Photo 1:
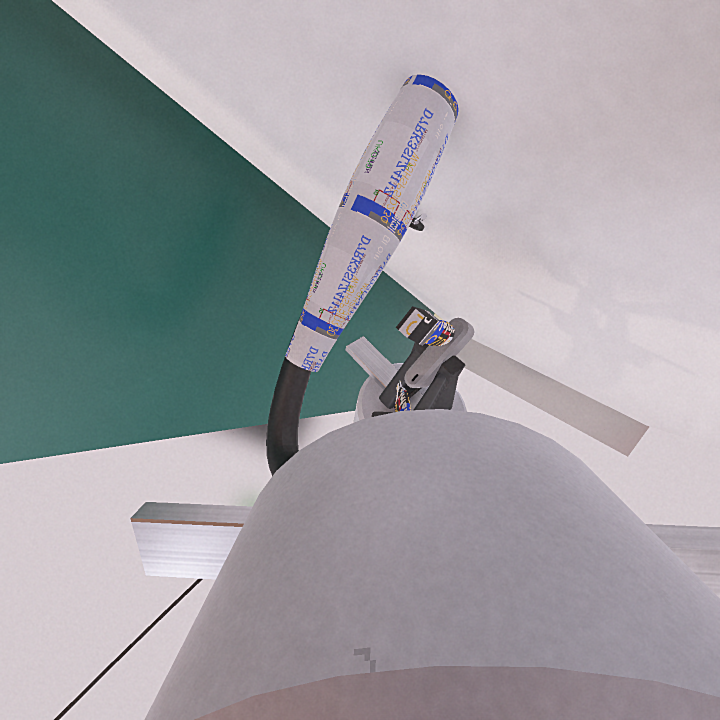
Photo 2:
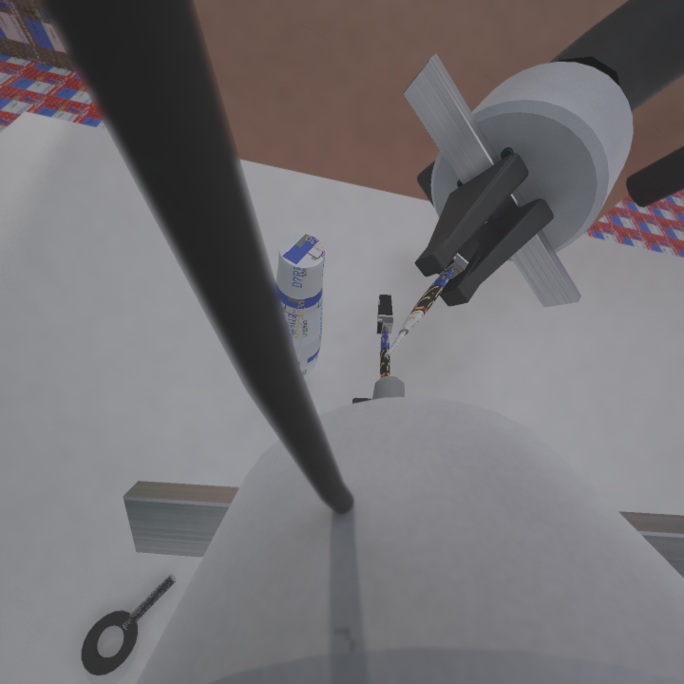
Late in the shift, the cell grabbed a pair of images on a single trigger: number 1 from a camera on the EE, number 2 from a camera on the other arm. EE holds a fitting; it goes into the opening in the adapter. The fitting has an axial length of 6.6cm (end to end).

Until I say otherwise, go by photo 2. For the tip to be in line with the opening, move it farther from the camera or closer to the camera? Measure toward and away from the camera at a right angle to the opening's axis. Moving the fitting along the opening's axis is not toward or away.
Farther
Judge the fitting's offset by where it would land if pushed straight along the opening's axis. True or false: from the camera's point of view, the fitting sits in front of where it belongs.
True
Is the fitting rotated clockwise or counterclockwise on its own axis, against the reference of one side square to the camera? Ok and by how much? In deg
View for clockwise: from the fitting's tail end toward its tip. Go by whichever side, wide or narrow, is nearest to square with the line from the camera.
Can't tell exactly from this view: probably between 6° counterclockwise and 41° counterclockwise. A closer look or another angle would help.
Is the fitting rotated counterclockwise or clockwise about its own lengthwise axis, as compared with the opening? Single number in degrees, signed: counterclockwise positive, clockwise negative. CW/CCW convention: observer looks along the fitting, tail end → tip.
20
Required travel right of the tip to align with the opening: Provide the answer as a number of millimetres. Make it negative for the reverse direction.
2
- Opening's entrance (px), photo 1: (414, 377)
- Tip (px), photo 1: (398, 384)
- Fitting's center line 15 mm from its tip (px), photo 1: (400, 396)
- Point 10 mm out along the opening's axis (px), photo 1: (407, 377)
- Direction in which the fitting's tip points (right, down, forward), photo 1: [0.06, -0.30, 0.95]
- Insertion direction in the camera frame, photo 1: [0.50, 0.05, 0.86]
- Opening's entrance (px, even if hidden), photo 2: (391, 380)
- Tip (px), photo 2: (386, 355)
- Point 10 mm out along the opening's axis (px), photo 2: (390, 355)
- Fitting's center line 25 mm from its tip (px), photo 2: (420, 308)
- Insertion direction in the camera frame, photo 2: [-0.06, 0.90, -0.44]
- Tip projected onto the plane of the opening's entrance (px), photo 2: (386, 373)
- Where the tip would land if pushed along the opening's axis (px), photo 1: (403, 384)
